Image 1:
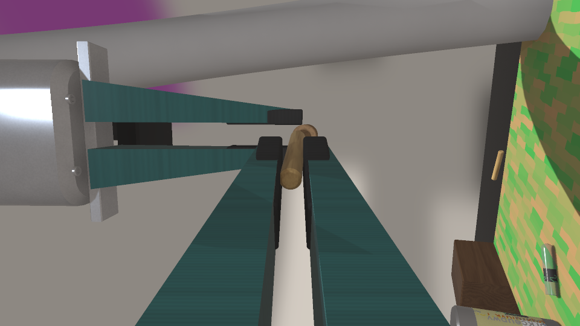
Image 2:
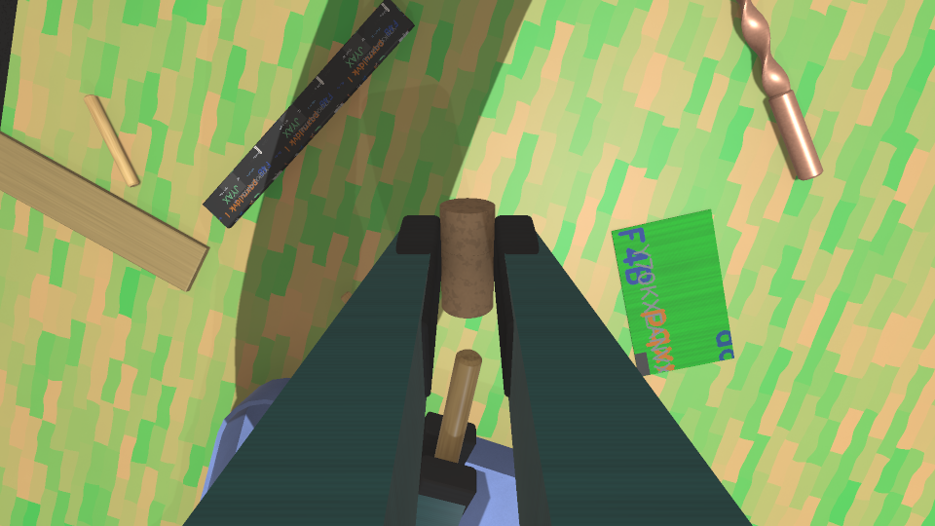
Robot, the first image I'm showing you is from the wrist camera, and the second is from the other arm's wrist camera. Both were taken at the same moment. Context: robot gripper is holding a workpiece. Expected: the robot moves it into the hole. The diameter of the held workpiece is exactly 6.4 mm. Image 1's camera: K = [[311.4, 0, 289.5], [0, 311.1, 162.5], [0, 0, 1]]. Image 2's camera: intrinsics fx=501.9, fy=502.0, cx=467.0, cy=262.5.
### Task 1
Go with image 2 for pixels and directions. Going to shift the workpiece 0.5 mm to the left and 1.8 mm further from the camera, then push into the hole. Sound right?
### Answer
Not yet. Swing the workpiece's rear end 10.3 degrees to the right and 2.8 degrees nearer to the camera, pivoting on its tip. Then make that move, and guide it straight in.
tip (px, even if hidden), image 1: [297, 137]
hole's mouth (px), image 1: [304, 137]
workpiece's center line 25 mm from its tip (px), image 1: [295, 153]
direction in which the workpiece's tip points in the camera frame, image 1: [0.06, -0.31, 0.95]
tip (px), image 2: [469, 354]
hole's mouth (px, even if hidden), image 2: [467, 306]
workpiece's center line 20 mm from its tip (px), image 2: [455, 419]
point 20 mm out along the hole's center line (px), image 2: [467, 379]
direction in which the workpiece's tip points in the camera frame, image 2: [0.18, -0.89, -0.43]
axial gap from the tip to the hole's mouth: 11.8 mm
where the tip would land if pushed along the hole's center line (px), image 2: [469, 310]
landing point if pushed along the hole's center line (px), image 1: [300, 135]

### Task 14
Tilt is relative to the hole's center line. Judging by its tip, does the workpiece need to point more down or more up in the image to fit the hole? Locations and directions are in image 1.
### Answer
down

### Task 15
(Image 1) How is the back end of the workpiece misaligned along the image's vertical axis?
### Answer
Tilted down
